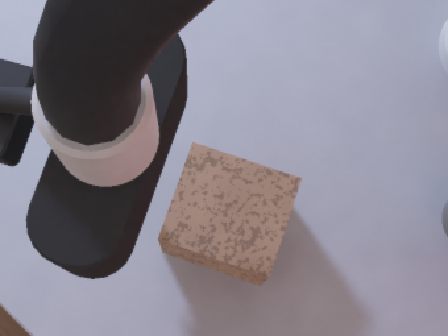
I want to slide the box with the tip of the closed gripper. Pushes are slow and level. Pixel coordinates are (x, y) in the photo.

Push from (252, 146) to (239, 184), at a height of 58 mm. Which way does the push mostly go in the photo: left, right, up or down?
down

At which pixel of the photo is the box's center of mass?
(228, 217)

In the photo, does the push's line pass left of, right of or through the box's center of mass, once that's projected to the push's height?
Through it

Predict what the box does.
It slides along with almost no turn.
